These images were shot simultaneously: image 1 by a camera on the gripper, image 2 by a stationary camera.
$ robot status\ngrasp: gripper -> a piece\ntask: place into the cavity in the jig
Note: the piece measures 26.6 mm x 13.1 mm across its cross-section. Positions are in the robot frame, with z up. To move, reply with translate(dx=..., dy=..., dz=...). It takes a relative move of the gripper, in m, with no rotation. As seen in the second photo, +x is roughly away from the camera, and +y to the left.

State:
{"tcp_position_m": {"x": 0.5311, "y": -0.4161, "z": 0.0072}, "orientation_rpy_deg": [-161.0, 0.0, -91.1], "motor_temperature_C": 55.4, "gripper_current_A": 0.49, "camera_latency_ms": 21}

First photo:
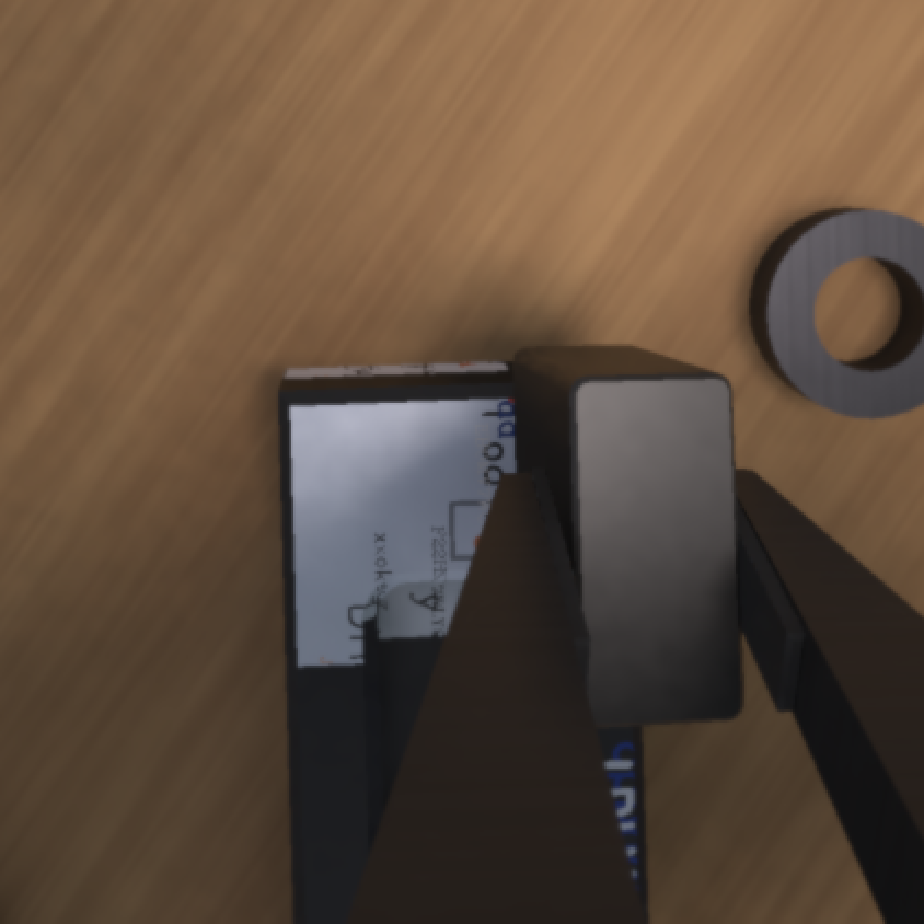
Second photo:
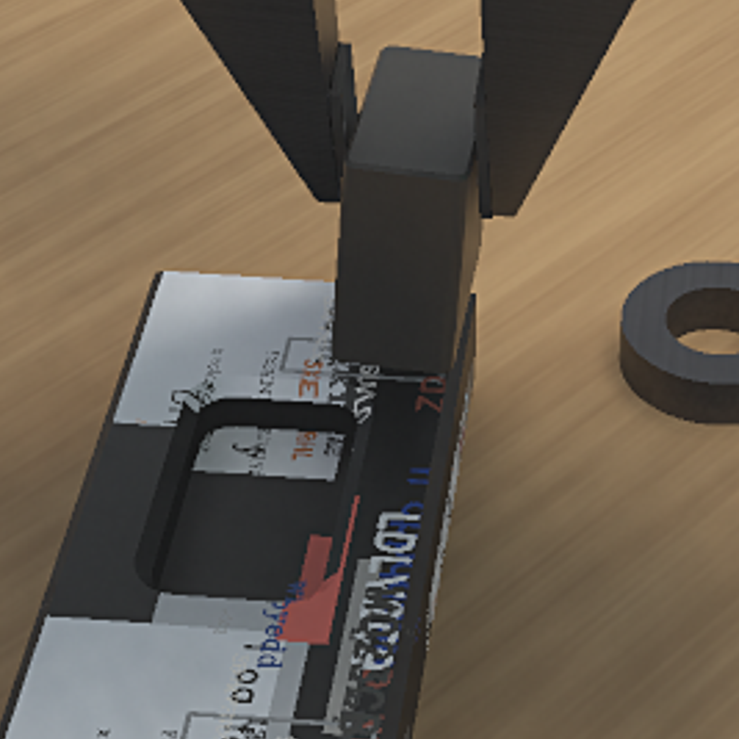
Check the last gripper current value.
0.49 A
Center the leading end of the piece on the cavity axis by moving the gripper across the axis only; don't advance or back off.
translate(dx=-0.0267, dy=0.0119, dz=0.0000)
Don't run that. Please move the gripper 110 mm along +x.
translate(dx=0.1100, dy=0.0000, dz=0.0000)
